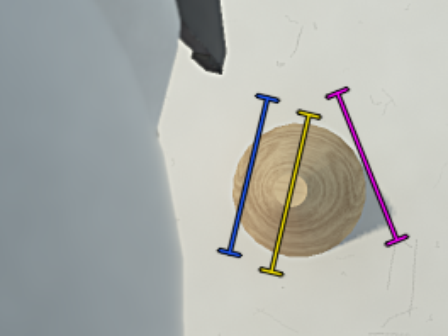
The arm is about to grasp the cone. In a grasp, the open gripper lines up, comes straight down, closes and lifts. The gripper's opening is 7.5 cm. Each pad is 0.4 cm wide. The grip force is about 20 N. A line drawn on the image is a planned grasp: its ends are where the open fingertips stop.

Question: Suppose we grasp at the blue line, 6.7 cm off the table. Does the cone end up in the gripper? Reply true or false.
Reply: false
